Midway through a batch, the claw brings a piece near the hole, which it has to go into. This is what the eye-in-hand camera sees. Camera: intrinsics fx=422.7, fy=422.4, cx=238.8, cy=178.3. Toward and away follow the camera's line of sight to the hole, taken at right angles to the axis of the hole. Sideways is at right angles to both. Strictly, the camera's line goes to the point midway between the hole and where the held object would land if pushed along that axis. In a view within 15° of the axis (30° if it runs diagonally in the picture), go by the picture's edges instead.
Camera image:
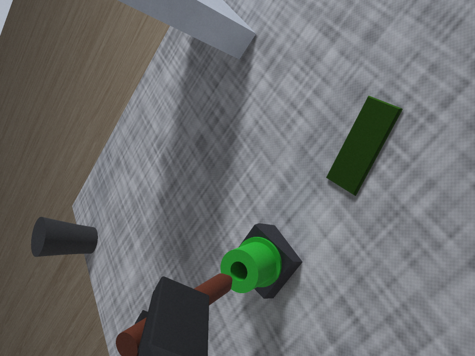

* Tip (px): (228, 279)
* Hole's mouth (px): (238, 271)
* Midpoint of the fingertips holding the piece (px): (171, 310)
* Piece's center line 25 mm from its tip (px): (191, 303)
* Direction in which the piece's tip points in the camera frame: [0.46, -0.11, 0.88]
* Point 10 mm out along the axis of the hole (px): (225, 277)
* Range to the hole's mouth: 17.3 cm
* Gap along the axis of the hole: 9 mm
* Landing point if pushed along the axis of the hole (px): (241, 273)
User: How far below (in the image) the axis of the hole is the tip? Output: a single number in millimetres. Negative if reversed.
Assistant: 1
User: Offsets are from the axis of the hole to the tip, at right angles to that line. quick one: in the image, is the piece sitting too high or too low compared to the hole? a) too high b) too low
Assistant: b
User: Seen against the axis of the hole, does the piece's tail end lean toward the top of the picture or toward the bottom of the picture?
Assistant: Down
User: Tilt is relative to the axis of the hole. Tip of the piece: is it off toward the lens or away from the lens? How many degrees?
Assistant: Away from the lens, 1.7°
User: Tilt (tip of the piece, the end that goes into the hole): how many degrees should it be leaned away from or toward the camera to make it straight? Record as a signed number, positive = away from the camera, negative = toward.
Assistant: -1.7°
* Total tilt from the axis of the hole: 4.5°
